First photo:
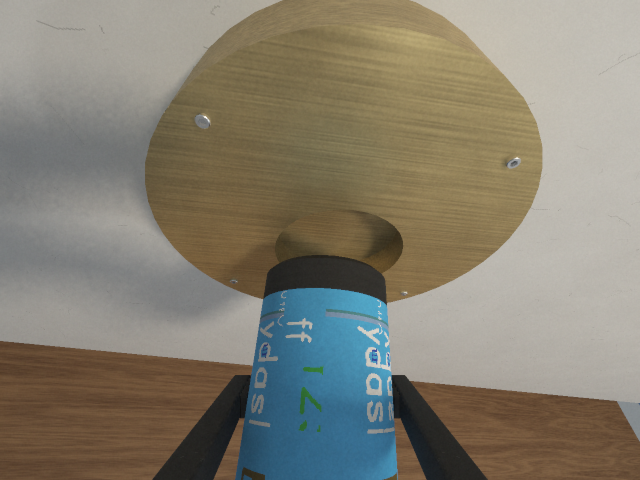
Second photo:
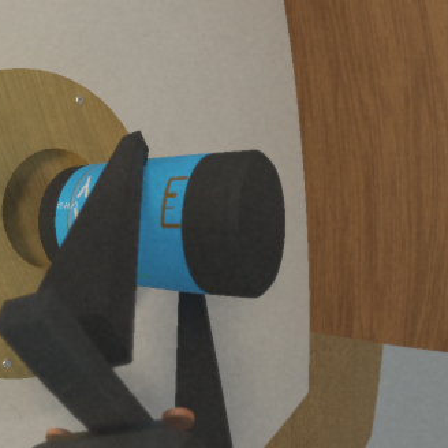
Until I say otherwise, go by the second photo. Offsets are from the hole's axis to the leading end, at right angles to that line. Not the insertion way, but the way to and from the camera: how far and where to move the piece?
4 mm closer to the camera

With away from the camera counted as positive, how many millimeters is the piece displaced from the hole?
4 mm

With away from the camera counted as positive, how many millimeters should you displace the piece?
-4 mm

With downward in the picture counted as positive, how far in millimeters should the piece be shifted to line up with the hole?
-4 mm

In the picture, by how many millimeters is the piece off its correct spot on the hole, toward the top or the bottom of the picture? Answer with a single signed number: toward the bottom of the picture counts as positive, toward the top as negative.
+4 mm

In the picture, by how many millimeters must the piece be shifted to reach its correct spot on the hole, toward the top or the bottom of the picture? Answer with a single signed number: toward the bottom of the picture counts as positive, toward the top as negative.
-4 mm

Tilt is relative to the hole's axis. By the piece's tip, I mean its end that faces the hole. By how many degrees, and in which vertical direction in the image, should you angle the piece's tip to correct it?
3.4° up

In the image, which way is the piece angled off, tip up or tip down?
Tip down

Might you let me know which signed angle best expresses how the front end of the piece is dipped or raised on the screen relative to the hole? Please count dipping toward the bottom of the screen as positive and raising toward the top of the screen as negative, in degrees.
+3.4°

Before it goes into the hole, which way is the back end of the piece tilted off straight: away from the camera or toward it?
The back end is tilted 8.9° away from the camera.

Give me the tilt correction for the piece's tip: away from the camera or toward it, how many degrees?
Away from the camera, 8.9°
